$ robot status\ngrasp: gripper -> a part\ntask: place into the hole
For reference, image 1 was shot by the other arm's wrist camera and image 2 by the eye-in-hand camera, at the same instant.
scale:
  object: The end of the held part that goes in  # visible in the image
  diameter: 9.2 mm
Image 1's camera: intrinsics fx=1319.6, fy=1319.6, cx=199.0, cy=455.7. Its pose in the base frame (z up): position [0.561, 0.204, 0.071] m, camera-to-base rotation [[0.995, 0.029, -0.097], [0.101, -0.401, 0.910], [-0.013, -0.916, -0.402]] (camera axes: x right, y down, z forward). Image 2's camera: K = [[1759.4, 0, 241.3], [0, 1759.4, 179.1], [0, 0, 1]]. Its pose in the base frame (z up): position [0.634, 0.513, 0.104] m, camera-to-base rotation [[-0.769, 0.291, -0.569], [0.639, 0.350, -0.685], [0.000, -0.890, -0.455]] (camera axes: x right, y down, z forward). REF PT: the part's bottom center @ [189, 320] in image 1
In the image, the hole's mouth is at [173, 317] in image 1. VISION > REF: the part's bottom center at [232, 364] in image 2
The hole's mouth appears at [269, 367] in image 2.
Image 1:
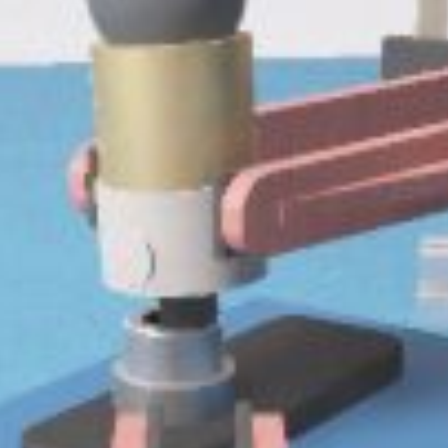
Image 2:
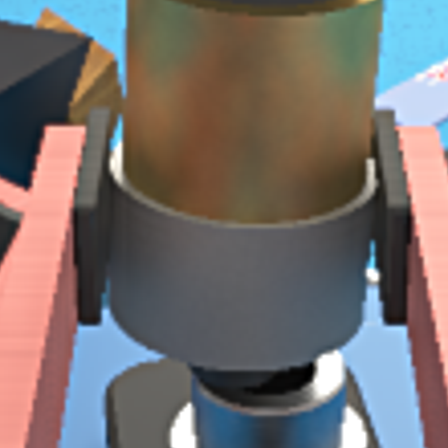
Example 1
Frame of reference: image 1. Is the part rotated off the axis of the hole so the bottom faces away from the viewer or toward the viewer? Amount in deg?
2 degrees toward
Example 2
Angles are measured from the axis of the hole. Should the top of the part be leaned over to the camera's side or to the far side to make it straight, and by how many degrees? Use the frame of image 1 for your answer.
To the camera's side, 2 degrees.
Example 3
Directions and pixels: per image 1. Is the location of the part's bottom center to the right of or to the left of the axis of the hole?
right
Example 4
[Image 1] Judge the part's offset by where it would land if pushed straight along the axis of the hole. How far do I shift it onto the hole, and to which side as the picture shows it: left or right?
2.6 mm to the left
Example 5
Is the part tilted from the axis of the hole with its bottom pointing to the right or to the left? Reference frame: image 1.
right
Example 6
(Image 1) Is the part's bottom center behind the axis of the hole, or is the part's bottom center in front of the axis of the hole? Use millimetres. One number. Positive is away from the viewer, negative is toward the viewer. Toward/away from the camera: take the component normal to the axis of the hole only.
-2.7
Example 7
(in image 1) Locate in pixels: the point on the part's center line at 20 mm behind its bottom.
[180, 190]
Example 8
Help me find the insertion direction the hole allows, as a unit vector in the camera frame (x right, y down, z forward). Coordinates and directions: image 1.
[0.01, 0.92, 0.40]
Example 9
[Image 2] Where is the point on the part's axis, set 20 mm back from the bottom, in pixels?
[243, 185]
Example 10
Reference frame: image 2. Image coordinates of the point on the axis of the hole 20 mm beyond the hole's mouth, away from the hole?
[270, 190]
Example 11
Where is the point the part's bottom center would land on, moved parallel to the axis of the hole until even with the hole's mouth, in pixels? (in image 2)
[232, 367]
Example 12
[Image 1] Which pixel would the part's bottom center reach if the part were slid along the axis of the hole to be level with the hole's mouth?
[189, 322]
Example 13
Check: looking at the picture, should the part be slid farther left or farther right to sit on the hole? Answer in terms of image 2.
Farther right
